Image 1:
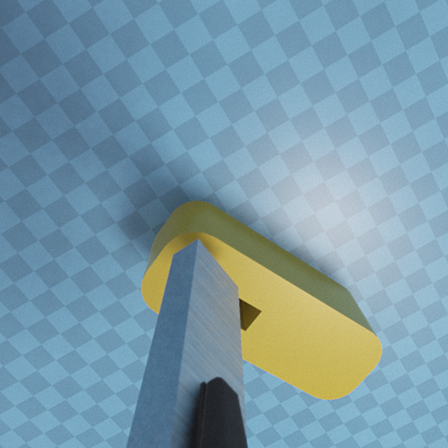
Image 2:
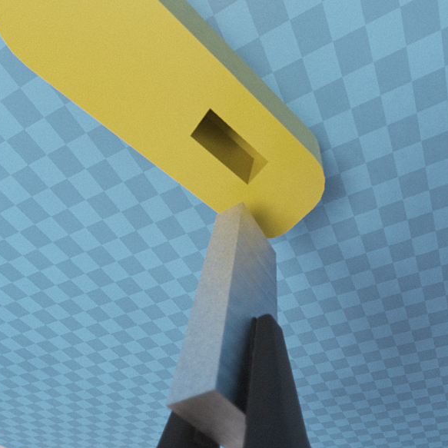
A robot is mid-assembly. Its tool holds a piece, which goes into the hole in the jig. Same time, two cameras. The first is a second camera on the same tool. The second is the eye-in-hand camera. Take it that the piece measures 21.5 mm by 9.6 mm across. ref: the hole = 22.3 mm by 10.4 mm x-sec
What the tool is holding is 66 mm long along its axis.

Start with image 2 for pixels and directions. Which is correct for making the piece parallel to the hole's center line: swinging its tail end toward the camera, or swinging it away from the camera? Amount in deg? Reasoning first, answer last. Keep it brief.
If it were straight, the piece would be seen about 33° from end-on
It's seen about 31° from end-on
Its tail end leans 33 - 31 = 2° toward the camera, so its tip points away from the camera
Answer: Away, 2 deg
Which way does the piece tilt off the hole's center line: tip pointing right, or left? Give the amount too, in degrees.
Left, 2 deg
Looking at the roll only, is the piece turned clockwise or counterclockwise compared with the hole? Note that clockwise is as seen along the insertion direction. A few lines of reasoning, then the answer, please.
Across its tip, its midline runs from (235, 240) to (260, 228)
Matched to the hole, that would run from (238, 244) to (257, 225)
So it's rolled about 19° clockwise
Answer: Clockwise
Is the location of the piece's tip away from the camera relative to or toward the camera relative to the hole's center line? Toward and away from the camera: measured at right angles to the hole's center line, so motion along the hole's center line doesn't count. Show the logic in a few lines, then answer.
Image 2: tip at (247, 234), hole at (230, 149)
Image 1: tip at (206, 271), hole at (229, 307)
Let g be the gap along the axis, d the offset away from image 2's camera, and s the offset to the right in image 2
s ≈ 12.4 mm
In image 2 it looks 21.1 mm out along the axis: 0.36 g + 0.92 d - 0.15 s = 21.1
In image 1 it looks -11.0 mm out along the axis: 0.64 g - 0.74 d - 0.21 s = -11.0
Solving: g = 10.8 mm, d = 20.7 mm
Answer: Away
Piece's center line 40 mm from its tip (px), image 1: (196, 397)
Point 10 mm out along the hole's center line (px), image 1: (231, 328)
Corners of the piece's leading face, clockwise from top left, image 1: (173, 254), (198, 238), (238, 286), (213, 301)
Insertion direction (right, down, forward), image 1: [-0.07, -0.24, 0.97]
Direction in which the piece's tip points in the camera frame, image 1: [-0.02, -0.27, 0.96]
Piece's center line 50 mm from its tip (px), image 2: (235, 356)
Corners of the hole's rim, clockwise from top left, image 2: (209, 107), (268, 161), (247, 185), (189, 135)
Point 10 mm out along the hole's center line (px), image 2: (225, 161)
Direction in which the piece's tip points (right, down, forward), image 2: [-0.02, -0.64, 0.77]
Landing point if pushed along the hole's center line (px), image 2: (250, 218)
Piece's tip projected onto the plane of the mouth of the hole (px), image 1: (206, 252)
